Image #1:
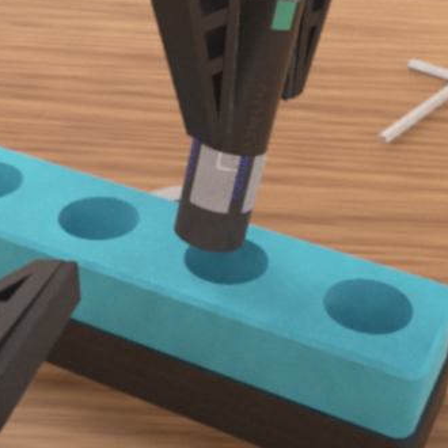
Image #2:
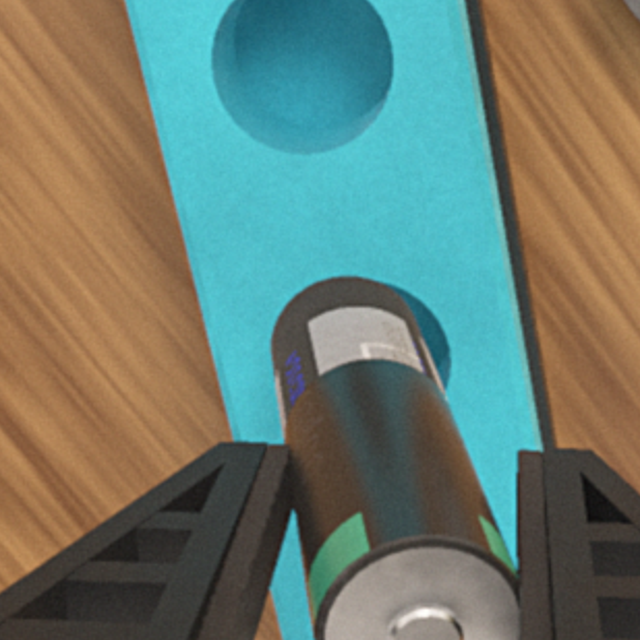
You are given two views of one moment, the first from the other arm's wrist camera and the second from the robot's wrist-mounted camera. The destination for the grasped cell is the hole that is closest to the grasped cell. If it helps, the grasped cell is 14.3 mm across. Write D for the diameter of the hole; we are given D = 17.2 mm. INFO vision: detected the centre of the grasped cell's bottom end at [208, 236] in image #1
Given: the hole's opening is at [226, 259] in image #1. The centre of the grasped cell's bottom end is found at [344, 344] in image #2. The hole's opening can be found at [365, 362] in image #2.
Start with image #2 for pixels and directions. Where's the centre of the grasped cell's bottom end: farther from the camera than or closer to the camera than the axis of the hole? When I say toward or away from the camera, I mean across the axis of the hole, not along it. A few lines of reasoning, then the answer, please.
Image #2: tip at [344, 344], hole at [365, 362]
Image #1: tip at [208, 236], hole at [226, 259]
Let g be the gap along the axis, d the offset away from image #2's camera, and s the offset to the right in image #2
s ≈ -2.4 mm
In image #2 it looks -1.2 mm out along the axis: 0.35 g + 0.93 d + 0.02 s = -1.2
In image #1 it looks 4.3 mm out along the axis: 0.82 g - 0.44 d + 0.37 s = 4.3
Solving: g = 4.7 mm, d = -3.0 mm
Final answer: Closer

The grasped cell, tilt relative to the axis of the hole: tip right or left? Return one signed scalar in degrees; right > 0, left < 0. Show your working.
Tip at [344, 344]
30 mm back along its center line: [384, 490]
If it were straight, that would be at [306, 473]
The difference has a component of 79.7 px right
At about 12.96 px/mm, that's 79.7 / 12.96 = 6.1 mm
Its back end leans asin(6.1 / 30) = 12° that way, so its tip points left
Final answer: -12

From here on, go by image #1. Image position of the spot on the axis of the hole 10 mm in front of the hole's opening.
[229, 217]

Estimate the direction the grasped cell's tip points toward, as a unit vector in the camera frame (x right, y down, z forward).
[-0.22, 0.89, 0.41]

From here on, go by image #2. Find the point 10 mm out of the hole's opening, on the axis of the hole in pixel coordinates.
[355, 398]

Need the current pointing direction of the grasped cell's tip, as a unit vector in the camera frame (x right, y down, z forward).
[-0.10, -0.39, 0.92]

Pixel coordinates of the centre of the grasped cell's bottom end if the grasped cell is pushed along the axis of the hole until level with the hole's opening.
[349, 328]

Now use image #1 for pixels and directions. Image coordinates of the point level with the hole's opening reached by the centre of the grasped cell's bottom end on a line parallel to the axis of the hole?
[207, 255]

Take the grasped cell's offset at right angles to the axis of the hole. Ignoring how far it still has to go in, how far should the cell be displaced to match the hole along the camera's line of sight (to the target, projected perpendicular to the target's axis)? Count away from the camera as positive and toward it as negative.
-0.8 mm

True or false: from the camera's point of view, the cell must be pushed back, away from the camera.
False
